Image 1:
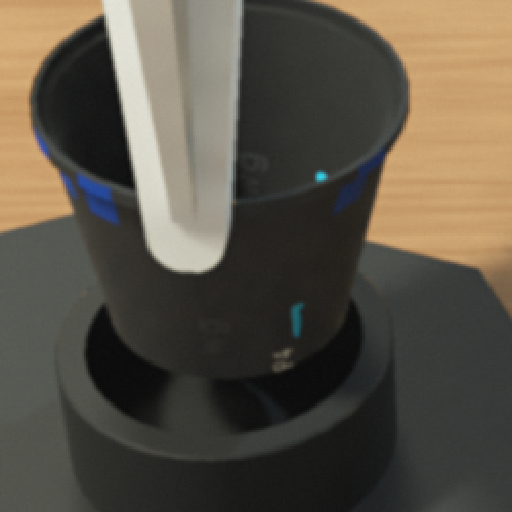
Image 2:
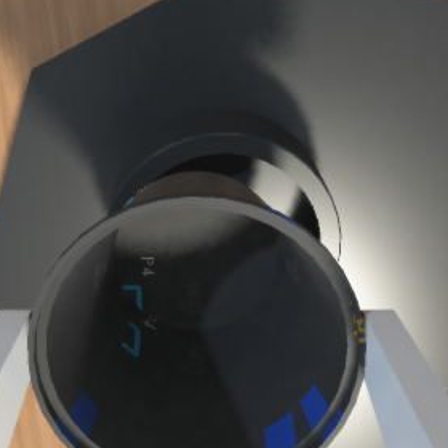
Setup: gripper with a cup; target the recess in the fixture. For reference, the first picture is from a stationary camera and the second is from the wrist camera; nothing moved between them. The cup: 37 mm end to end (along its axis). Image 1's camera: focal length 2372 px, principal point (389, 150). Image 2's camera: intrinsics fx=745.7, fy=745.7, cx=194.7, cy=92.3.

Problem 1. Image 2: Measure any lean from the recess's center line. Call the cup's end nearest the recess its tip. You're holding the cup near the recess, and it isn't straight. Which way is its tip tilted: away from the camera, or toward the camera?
away
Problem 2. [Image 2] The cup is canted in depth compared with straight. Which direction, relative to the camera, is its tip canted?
Away from the camera
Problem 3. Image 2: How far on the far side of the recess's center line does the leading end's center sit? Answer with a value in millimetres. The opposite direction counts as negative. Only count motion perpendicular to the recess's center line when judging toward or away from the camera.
-0.5
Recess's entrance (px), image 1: (224, 338)
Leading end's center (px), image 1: (229, 299)
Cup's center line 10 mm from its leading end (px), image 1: (227, 245)
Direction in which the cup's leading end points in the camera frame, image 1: [0.00, 0.81, 0.59]
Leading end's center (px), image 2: (196, 253)
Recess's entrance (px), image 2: (222, 247)
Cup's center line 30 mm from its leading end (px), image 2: (196, 332)
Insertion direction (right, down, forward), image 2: [-0.02, -0.25, 0.97]
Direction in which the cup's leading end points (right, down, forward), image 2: [0.00, -0.22, 0.98]
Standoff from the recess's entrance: 2.8 mm
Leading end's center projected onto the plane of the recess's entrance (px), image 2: (196, 247)
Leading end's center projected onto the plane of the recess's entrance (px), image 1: (231, 313)
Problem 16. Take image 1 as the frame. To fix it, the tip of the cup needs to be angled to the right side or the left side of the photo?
It needs to be angled to the right side.
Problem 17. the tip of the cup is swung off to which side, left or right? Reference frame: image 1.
left
